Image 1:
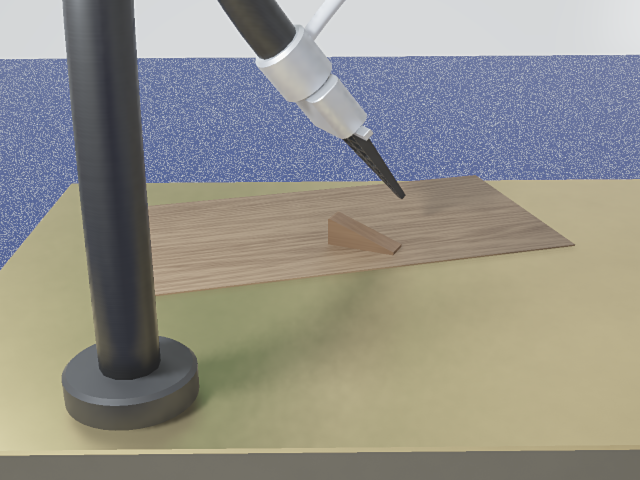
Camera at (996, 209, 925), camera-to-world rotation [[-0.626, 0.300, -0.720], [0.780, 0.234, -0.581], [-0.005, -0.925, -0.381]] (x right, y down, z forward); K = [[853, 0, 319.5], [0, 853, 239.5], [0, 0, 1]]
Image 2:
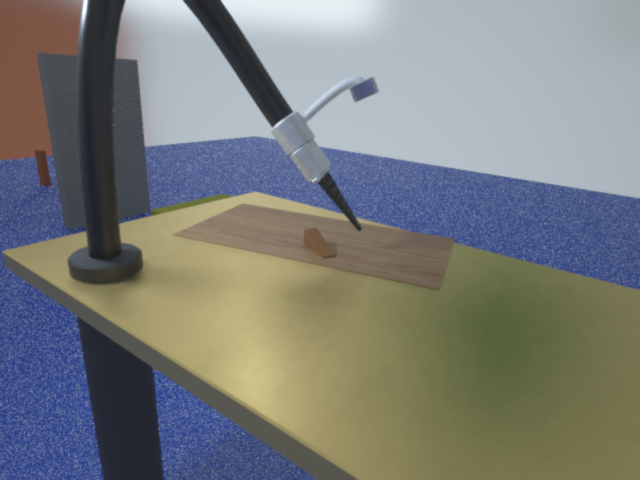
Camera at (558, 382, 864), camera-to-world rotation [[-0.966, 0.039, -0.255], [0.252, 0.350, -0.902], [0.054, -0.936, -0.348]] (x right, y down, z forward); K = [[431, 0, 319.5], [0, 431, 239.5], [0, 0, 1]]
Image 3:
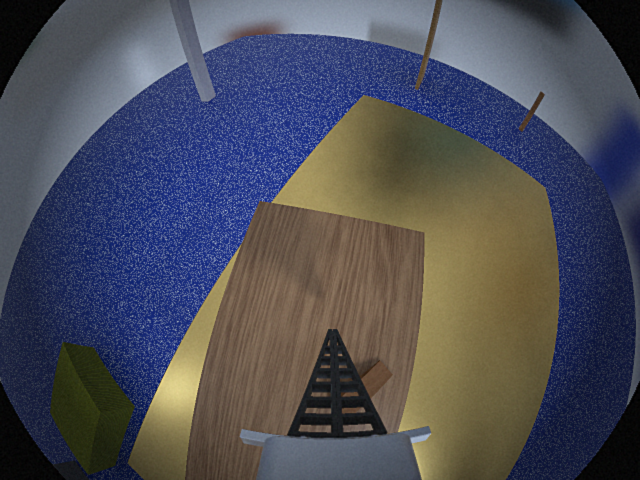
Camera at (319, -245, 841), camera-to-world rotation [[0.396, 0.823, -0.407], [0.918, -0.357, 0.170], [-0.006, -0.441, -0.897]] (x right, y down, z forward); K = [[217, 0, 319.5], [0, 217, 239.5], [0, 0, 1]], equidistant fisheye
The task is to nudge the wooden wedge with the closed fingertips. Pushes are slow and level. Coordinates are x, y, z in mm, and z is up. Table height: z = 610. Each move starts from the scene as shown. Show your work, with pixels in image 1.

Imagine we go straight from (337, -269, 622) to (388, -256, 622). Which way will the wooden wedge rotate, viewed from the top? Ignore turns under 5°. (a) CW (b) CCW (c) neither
Center of mass: (356, 235)
Path: (361, 211) to (340, 229)
Looking along the push, its line passes 18 mm right of the center of mass.
Pushing on the right turns it counterclockwise.
Answer: b

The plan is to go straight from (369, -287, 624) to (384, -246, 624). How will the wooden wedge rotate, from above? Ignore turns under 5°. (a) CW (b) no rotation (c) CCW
Center of mass: (356, 235)
Path: (327, 214) to (351, 227)
The line of the push goes through the center of mass.
The fingertip meets that side 56° from head-on, so it slides along it, and the force ends up right of the center of mass.
That turns it counterclockwise.
Answer: c

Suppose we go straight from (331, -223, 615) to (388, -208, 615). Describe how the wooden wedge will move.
Center of mass: (356, 235)
Path: (402, 226) to (381, 247)
Looking along the push, its line passes 29 mm left of the center of mass.
Pushing on the left turns it clockwise.
Answer: It slides, and turns clockwise by about 35° (seen from above).
